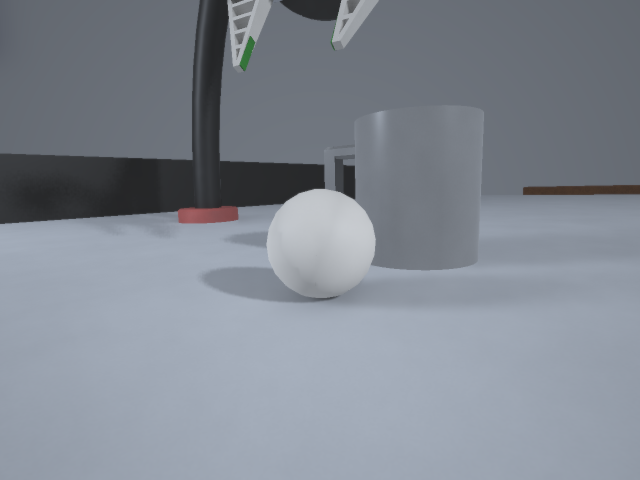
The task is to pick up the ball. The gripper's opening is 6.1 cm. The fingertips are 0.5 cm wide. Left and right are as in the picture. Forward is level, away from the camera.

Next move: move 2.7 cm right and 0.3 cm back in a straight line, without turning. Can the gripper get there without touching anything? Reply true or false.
true
